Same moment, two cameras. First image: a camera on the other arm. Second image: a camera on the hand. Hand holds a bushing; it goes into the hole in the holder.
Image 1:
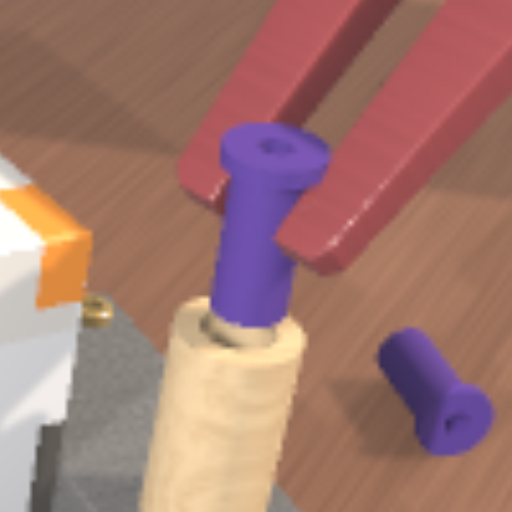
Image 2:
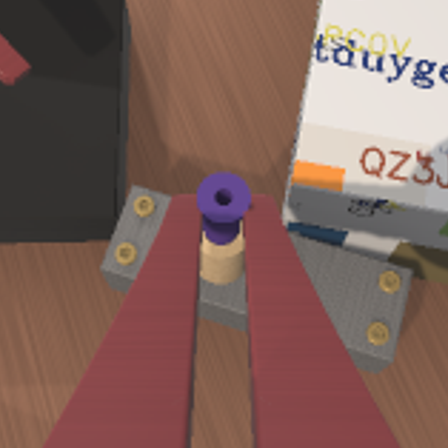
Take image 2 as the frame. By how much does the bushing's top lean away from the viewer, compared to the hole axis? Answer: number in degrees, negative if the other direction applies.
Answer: 1.1

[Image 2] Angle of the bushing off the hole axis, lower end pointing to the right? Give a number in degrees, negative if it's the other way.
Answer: -1.1

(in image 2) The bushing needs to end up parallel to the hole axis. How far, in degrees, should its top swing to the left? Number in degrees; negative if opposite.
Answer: 1.1
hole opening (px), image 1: (239, 330)
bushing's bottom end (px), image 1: (248, 308)
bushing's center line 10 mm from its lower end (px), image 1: (262, 228)
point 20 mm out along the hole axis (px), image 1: (272, 168)
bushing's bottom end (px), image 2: (221, 227)
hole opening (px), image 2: (221, 227)
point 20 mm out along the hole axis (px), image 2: (221, 199)
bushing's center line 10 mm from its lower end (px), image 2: (222, 212)
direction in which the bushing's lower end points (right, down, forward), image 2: [-0.03, 0.43, 0.90]
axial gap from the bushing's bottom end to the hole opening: 2.6 mm
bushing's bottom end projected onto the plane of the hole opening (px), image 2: (221, 230)
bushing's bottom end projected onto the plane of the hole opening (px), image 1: (243, 328)
